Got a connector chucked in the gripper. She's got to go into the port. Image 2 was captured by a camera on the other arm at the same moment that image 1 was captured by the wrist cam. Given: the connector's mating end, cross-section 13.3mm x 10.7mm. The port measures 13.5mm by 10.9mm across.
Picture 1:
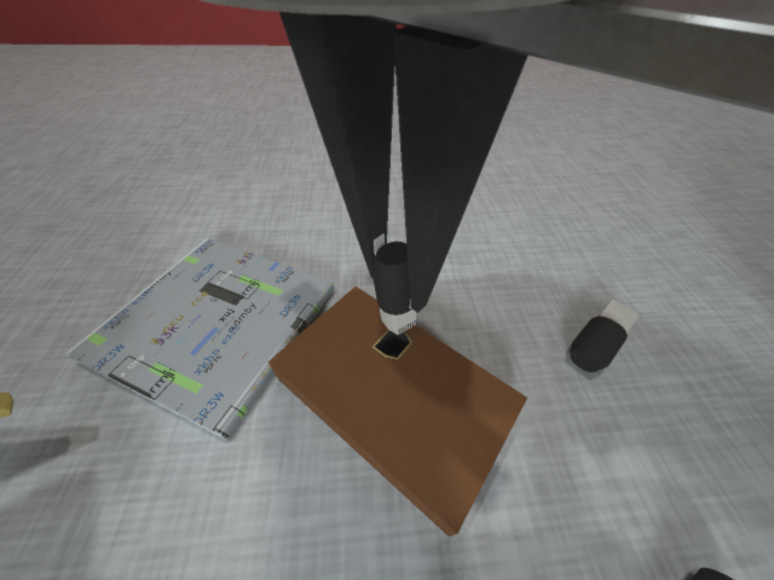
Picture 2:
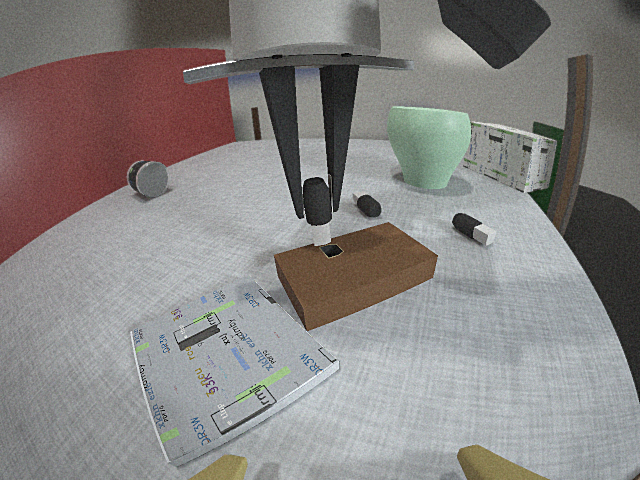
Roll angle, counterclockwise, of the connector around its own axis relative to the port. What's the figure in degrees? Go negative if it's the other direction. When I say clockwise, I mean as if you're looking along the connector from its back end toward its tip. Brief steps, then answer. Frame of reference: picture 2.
Across its tip, its midline runs from [314, 240] to [330, 238]
Matched to the port, that would run from [314, 242] to [329, 236]
So it's rolled about 20° clockwise
=> -20
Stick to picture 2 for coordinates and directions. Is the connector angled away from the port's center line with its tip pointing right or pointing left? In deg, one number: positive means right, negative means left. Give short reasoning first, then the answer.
Tip at [322, 239]
30 mm back along its center line: [316, 197]
If it were straight, that would be at [319, 195]
The difference has a component of 3.2 px left
At about 1.69 px/mm, that's 3.2 / 1.69 = 1.9 mm
Its back end leans asin(1.9 / 30) = 4° that way, so its tip points right
=> 4
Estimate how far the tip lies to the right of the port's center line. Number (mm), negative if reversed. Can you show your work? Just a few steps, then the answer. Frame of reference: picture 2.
Tip at [322, 239], port at [331, 250]
Gap along the axis ≈ 4.7 mm
Pushed straight in, it lands at [322, 245]
Its miss has a component of 8.9 px left
Scale that way ≈ 1.55 px/mm
Offset = 8.9 / 1.55 = 5.7 mm
=> -5.7
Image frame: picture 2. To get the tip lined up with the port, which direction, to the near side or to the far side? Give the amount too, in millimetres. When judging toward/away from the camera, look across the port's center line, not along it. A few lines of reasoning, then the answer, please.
Picture 2: tip at [322, 239], port at [331, 250]
Picture 1: tip at [400, 321], port at [393, 343]
Let g be the gap along the axis, d the offset away from picture 2's camera, and s the offset to the right in picture 2
s ≈ -5.8 mm
In picture 2 it looks 7.4 mm out along the axis: 0.84 g + 0.54 d + 0.01 s = 7.4
In picture 1 it looks 2.6 mm across the axis (right is positive): 0.86 d + 0.5 s = 2.6
Solving: g = 4.8 mm, d = 6.4 mm
=> Near side, 6.4 mm
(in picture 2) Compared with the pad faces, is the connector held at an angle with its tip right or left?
Right
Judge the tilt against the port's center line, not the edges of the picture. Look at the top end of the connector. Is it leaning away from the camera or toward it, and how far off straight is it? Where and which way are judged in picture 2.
Toward the camera, 4 degrees
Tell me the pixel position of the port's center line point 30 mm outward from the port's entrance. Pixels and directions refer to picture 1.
[395, 300]
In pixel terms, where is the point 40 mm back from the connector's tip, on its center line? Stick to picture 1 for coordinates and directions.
[394, 254]
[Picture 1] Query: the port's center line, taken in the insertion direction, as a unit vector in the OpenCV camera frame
[-0.02, 0.65, 0.76]
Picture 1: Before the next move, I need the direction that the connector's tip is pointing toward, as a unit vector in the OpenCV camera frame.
[0.07, 0.66, 0.75]
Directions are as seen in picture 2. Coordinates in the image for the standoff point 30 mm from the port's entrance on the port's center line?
[329, 206]
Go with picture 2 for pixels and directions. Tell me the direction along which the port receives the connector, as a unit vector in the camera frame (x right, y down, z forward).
[0.06, 0.86, 0.51]
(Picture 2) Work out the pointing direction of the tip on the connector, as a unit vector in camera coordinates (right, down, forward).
[0.12, 0.81, 0.57]
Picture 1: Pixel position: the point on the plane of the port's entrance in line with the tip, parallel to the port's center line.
[400, 327]
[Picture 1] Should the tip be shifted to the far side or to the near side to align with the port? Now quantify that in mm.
Near side, 8.2 mm
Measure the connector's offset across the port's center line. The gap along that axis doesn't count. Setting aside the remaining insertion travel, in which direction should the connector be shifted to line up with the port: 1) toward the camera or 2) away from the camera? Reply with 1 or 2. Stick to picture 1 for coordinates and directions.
1
